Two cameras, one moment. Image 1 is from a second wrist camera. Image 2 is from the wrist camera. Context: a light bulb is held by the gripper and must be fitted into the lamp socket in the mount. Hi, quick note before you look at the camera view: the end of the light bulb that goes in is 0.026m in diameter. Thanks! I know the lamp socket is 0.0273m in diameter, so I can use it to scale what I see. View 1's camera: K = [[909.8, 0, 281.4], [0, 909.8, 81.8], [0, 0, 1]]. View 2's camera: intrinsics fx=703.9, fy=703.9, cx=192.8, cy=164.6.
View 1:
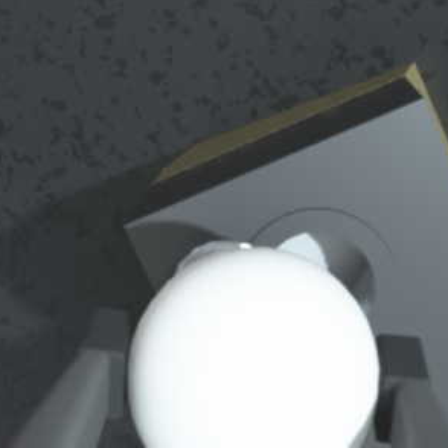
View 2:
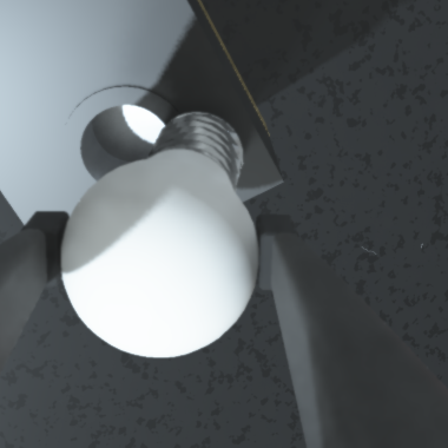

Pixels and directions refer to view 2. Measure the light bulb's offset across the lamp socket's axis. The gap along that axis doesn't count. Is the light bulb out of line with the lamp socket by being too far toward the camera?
Yes
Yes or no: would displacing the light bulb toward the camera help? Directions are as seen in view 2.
No
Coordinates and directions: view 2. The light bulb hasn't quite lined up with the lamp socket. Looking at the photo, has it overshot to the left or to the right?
It has overshot to the right.
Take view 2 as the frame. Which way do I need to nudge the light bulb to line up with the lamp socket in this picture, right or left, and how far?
Left, 21.3 mm
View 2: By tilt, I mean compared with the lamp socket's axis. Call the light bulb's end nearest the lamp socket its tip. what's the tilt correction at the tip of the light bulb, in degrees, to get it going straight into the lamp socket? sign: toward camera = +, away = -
-8°
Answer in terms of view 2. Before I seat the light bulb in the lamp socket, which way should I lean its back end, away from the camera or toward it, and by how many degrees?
Toward the camera, by 8 degrees.
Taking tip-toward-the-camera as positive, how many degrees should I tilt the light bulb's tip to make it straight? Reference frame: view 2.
-8 degrees
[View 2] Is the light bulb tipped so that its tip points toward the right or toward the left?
Its tip points toward the right.
